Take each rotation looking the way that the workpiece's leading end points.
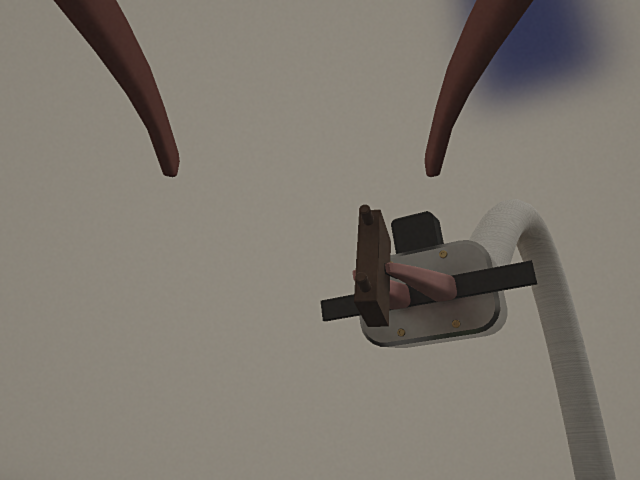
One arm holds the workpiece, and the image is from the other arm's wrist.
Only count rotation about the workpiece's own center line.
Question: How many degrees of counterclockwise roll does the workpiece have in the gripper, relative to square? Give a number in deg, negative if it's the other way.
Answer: 5
